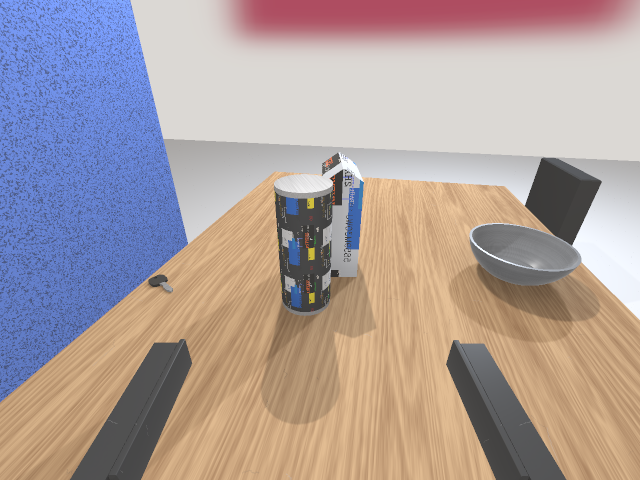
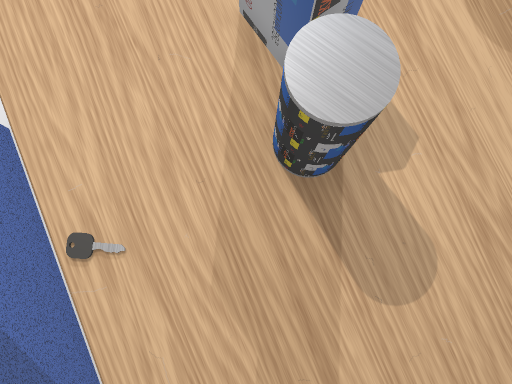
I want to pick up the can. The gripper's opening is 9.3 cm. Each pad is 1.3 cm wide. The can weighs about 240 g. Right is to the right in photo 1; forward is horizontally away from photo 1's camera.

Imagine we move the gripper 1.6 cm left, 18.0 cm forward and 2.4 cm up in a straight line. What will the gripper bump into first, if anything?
Nothing
